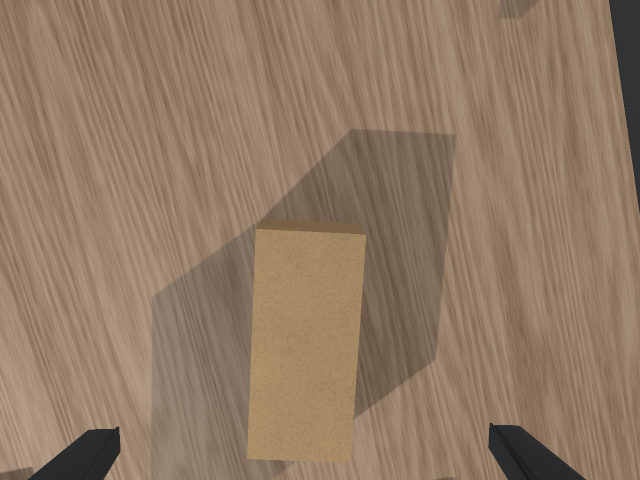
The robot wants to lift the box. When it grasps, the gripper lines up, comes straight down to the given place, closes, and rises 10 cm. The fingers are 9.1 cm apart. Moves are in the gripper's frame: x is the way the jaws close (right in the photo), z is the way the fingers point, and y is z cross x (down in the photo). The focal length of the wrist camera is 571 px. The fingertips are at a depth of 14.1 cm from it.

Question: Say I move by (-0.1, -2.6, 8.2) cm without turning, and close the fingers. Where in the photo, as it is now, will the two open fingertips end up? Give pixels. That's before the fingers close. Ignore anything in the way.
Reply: (182, 266) and (421, 265)

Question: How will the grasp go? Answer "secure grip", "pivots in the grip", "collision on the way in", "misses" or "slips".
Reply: secure grip
